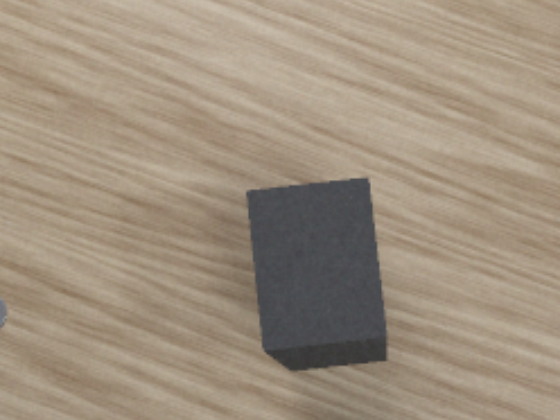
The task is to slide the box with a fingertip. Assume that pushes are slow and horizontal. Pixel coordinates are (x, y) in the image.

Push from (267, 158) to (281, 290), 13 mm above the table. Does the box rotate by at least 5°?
Yes

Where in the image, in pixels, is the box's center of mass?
(325, 286)

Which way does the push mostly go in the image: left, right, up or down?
down
